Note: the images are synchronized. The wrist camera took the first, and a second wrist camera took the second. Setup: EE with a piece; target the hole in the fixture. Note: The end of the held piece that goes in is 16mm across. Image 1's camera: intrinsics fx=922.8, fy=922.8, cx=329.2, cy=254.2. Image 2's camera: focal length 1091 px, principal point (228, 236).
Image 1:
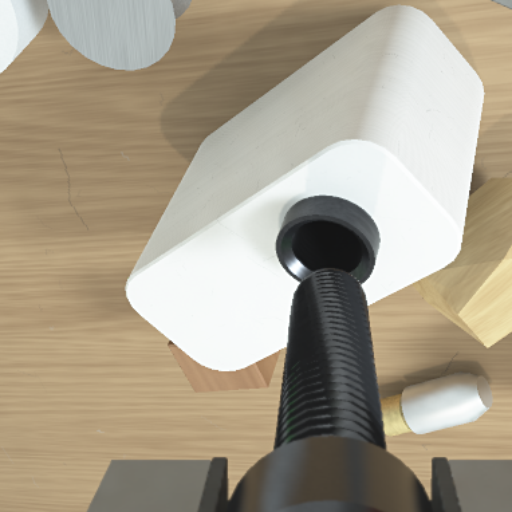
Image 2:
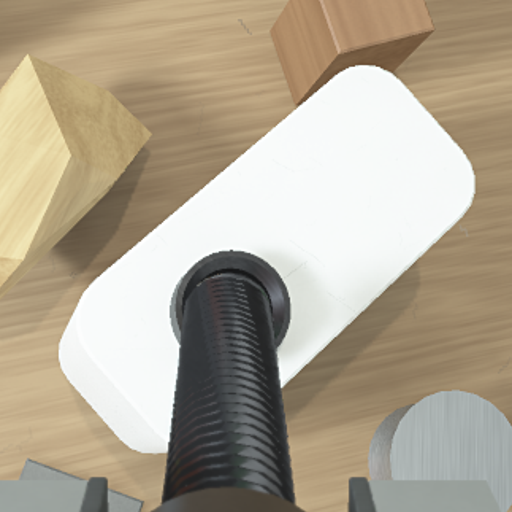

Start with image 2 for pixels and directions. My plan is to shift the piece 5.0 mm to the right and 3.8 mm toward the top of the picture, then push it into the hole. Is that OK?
No. Tilt the piece's rear end 10 deg to the right and 27 deg toward the top of the picture, pivoting on its tip. Then make that move, and push it straight in.
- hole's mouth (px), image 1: (324, 254)
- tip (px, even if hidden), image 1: (329, 302)
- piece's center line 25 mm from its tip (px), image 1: (329, 344)
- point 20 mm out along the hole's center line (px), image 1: (305, 316)
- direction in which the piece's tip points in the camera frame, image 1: [0.00, -0.26, 0.97]
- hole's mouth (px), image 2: (233, 308)
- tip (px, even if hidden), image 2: (228, 313)
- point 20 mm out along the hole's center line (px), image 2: (257, 292)
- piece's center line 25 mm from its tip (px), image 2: (228, 366)
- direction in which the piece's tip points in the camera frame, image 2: [0.00, -0.26, 0.97]
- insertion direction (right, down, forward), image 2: [-0.20, 0.20, 0.96]
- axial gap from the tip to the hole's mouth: 18.7 mm
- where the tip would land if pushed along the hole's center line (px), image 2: (208, 326)
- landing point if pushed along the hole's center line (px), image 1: (346, 245)
